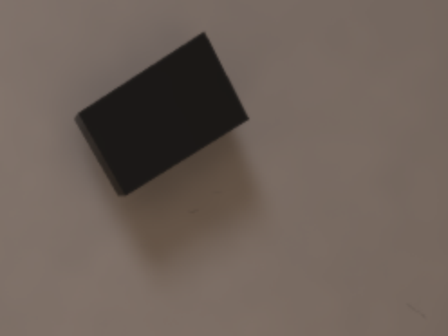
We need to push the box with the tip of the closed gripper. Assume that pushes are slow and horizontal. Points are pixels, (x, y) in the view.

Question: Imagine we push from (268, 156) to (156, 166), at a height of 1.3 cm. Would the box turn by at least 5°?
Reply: Yes
